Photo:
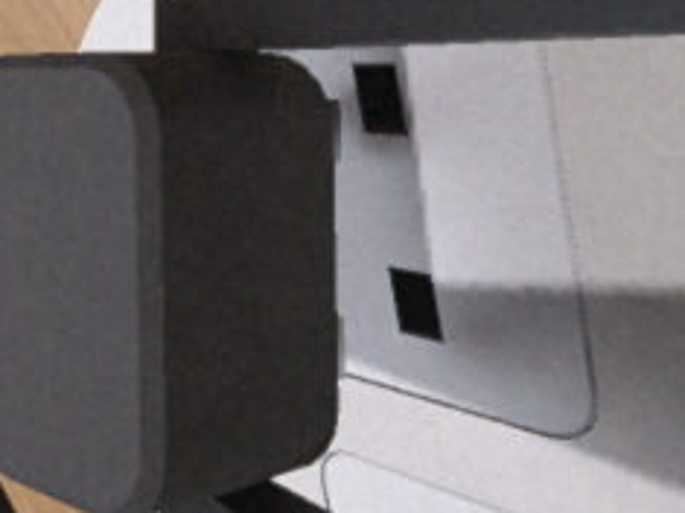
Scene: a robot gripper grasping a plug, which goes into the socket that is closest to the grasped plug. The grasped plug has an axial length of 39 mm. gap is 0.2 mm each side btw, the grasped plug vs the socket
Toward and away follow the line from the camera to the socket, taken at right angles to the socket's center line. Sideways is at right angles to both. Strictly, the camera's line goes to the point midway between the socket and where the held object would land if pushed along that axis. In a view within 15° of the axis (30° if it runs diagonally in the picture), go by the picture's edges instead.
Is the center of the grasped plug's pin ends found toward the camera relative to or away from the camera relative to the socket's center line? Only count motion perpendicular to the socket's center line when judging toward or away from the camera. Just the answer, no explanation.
away

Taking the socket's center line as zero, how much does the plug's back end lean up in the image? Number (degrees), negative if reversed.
11.1

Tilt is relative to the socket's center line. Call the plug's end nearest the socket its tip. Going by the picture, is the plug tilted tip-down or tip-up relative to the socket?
tip-down

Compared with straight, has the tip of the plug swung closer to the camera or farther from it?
farther

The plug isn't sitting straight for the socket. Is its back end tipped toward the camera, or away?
Toward

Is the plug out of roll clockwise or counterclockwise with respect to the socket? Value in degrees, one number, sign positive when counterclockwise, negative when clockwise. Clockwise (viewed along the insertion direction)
1.0
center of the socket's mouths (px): [397, 202]
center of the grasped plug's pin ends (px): [328, 236]
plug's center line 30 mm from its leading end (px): [119, 265]
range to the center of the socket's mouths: 12.8 cm
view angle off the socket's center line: 42.8°
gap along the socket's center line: 5.4 mm
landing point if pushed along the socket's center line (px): [362, 218]
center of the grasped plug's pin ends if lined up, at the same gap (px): [363, 220]
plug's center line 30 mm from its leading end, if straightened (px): [109, 347]
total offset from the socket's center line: 5.3 mm
